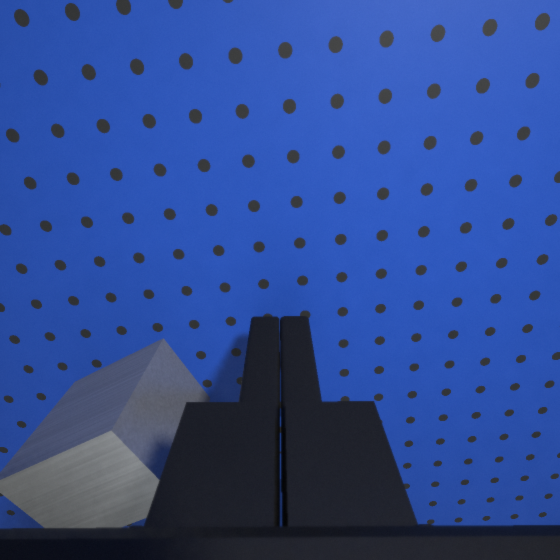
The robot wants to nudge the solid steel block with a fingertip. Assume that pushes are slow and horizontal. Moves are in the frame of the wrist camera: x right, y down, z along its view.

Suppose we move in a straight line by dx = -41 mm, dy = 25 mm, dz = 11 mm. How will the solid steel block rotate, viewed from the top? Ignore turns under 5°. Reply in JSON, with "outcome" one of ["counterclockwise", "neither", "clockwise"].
{"outcome": "neither"}

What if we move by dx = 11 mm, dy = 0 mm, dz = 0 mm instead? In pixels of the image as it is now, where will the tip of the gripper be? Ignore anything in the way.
[311, 329]
